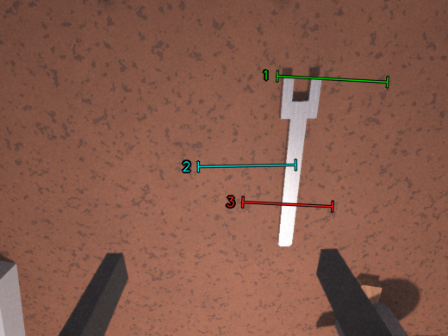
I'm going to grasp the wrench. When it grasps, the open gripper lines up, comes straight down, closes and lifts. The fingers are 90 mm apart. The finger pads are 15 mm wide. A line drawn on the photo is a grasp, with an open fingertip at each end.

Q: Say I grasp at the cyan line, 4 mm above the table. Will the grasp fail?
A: Yes.
